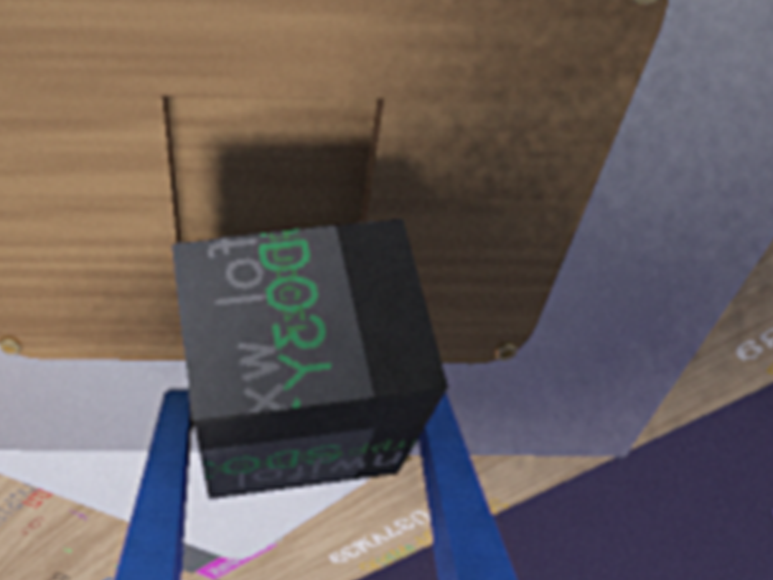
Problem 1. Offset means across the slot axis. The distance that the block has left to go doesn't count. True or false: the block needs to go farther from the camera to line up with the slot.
False

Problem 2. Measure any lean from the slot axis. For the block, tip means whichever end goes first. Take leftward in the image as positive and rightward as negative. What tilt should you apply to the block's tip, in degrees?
-8.0°

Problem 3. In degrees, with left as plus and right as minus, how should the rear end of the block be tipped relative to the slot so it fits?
+8.0°

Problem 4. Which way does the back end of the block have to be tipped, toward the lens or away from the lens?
Toward the lens

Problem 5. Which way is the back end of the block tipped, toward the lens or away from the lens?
Away from the lens

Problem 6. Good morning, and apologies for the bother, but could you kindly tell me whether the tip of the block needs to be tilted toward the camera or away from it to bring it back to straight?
Away

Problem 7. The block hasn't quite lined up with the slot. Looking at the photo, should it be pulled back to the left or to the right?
It should be pulled back to the left.

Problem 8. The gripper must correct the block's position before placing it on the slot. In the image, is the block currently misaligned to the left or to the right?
To the right
